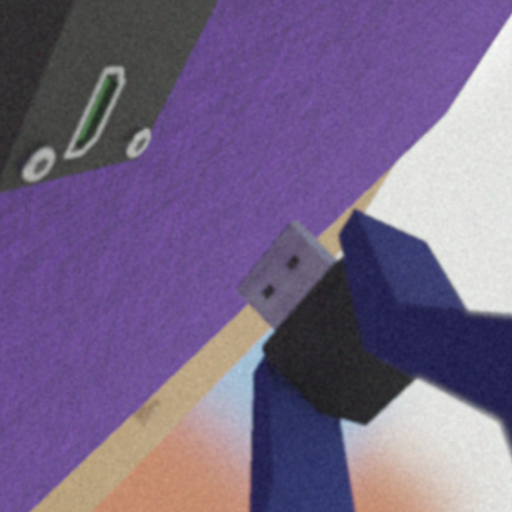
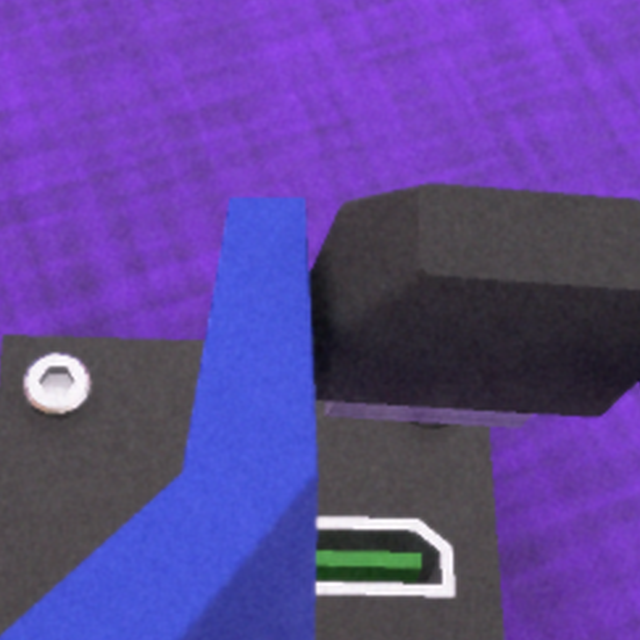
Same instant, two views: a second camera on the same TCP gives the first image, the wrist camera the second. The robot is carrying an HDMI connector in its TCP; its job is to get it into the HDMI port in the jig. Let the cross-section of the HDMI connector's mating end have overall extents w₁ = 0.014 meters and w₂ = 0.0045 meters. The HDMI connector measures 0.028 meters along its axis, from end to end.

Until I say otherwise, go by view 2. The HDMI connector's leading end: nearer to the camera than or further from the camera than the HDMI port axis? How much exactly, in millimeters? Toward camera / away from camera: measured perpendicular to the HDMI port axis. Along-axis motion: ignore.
0 mm

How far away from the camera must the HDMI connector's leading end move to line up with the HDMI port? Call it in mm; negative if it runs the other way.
0

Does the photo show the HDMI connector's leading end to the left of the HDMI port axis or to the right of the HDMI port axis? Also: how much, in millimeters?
Right, 1 mm

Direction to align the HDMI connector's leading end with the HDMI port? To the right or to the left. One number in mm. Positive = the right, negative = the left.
-1

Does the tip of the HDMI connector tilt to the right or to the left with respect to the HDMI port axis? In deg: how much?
Left, 7°

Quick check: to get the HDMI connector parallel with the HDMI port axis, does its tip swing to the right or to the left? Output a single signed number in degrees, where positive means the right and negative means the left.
7

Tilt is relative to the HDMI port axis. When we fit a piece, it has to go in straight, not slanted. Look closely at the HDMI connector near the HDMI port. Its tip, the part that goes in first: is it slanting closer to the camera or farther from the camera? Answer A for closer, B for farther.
B
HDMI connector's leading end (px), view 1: x=267, y=253
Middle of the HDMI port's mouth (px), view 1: x=97, y=112
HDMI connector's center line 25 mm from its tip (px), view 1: x=388, y=378
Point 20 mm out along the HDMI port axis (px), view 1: x=193, y=188
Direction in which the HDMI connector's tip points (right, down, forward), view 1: [-0.67, -0.71, 0.23]
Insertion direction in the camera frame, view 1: [-0.76, -0.62, 0.19]
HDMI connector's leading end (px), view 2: x=421, y=393
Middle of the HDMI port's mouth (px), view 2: x=359, y=555
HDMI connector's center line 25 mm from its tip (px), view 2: x=522, y=254
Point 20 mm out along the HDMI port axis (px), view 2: x=387, y=469
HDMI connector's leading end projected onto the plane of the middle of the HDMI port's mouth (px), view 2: x=366, y=560
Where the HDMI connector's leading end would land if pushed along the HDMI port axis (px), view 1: x=94, y=116

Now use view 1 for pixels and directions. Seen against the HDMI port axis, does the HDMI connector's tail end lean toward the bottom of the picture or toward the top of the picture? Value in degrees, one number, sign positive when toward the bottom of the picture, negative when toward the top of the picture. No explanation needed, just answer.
7

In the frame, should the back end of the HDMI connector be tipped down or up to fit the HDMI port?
up

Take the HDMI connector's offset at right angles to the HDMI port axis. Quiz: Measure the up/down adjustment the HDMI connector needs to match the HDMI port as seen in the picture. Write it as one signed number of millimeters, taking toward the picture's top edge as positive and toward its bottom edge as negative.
+1 mm

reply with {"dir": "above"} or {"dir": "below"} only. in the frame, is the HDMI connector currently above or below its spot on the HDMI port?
{"dir": "below"}
